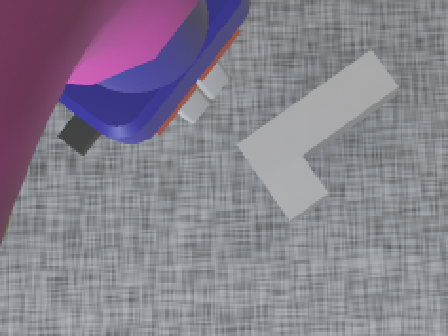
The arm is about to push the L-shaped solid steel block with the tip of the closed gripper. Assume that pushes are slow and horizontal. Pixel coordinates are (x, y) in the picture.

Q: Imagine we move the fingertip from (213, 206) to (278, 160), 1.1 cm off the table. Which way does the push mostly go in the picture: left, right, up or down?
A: right

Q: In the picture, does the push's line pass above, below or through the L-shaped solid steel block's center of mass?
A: Through it

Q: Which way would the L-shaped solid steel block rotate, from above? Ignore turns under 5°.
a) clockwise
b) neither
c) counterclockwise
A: b
